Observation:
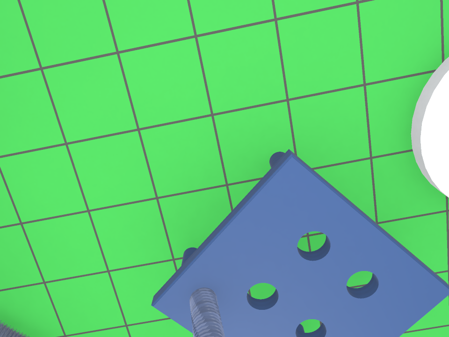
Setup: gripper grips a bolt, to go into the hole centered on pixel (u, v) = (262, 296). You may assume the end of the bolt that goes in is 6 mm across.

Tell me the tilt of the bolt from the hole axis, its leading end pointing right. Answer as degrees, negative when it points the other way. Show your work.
Leading end at [203, 298]
10 mm back along its center line: [208, 330]
If it were straight, that would be at [200, 330]
The difference has a component of 7.3 px right
At about 5.18 px/mm, that's 7.3 / 5.18 = 1.4 mm
Its back end leans asin(1.4 / 10) = 8° that way, so its leading end points left
Answer: -8
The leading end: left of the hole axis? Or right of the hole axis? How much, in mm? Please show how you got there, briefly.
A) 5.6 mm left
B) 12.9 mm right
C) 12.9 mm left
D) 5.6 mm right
Leading end at [203, 298], hole at [262, 296]
Gap along the axis ≈ 0.5 mm
Pushed straight in, it lands at [203, 297]
Its miss has a component of 59.4 px left
Scale that way ≈ 4.59 px/mm
Offset = 59.4 / 4.59 = 12.9 mm
Answer: C
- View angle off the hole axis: 36 degrees
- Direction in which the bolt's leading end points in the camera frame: [-0.15, -0.31, 0.94]
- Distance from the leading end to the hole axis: 12.9 mm
